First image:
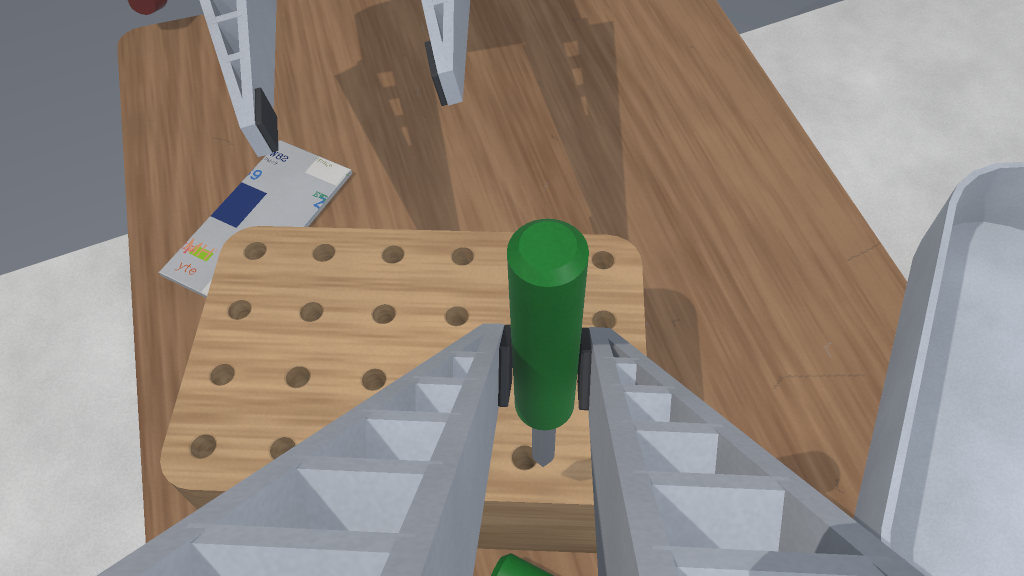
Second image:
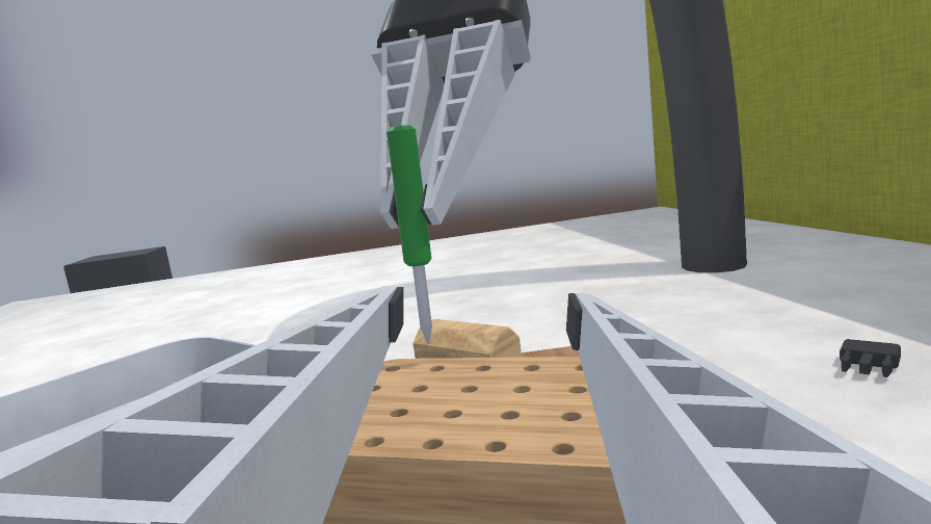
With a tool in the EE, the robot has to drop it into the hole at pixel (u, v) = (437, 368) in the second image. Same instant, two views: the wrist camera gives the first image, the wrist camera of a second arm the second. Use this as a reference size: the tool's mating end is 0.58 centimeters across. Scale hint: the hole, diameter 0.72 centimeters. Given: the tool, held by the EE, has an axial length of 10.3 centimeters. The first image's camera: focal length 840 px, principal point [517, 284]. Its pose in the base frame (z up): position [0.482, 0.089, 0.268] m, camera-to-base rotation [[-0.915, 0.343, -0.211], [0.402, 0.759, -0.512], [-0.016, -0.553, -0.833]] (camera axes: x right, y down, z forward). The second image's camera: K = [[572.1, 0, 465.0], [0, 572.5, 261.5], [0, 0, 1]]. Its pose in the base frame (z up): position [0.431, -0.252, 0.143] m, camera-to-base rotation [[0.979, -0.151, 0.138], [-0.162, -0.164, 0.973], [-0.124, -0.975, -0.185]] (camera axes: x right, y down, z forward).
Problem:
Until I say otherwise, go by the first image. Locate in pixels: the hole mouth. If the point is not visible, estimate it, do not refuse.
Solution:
[524, 456]

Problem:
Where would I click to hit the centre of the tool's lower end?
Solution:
[543, 465]

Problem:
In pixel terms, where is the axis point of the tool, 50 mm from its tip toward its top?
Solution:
[544, 385]

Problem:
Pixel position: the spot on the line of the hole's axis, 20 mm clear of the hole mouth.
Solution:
[523, 427]

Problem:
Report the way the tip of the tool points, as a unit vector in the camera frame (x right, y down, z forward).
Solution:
[0.02, 0.53, 0.85]

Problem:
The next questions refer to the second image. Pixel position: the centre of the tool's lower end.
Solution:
[428, 344]

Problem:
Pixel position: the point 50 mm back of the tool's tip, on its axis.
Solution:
[415, 242]

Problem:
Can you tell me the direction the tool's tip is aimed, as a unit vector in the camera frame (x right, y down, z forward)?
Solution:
[0.11, 0.98, 0.15]

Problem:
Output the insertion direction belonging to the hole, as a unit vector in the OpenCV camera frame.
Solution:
[0.12, 0.97, 0.19]

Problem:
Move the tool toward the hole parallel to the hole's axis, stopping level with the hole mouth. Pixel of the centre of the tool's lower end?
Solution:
[431, 363]

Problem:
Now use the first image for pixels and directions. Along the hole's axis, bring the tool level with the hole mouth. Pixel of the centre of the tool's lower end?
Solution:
[542, 478]

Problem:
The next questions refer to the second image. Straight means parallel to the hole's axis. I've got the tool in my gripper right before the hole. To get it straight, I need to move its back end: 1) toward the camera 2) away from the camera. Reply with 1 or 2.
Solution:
1

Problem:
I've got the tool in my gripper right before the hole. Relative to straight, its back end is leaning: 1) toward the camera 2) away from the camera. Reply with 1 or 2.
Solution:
2

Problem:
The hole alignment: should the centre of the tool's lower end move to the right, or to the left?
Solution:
right

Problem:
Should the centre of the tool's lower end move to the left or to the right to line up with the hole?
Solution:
right

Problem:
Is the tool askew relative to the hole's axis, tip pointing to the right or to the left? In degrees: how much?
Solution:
left, 1°

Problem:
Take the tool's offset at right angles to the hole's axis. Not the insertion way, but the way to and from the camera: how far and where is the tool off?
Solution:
8 mm too far from the camera

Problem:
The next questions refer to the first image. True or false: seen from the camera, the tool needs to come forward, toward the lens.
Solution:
False

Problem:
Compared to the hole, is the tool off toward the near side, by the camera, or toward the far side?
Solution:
Toward the near side, 6 mm.
